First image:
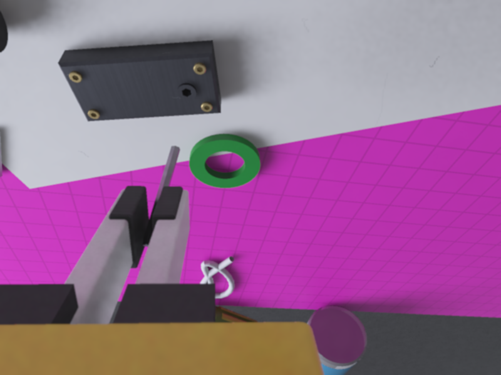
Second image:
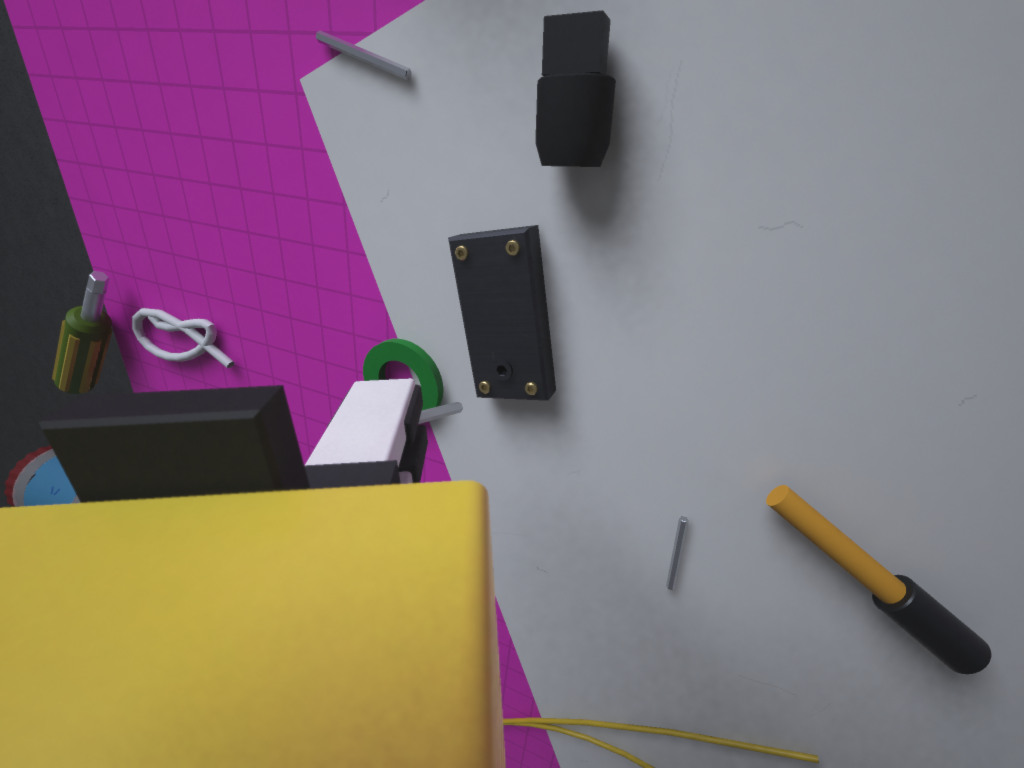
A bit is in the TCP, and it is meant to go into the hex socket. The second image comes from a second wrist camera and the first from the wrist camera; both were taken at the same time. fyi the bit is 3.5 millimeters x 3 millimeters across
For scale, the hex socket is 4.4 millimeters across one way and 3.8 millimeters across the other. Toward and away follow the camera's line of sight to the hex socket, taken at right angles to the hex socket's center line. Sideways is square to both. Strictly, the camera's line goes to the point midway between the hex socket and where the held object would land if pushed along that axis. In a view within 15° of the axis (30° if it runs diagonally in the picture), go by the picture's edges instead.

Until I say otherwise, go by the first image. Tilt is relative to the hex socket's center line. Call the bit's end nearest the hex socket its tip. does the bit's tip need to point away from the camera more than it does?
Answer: yes

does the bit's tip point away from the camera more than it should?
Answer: no

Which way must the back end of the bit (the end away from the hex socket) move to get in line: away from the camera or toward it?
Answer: Toward it

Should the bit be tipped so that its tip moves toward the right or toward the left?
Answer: Its tip should move toward the left.

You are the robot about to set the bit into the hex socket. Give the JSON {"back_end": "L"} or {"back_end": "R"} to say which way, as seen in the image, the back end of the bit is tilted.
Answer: {"back_end": "L"}

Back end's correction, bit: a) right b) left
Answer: a

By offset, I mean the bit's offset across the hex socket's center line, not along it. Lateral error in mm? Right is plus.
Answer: -1.3 mm
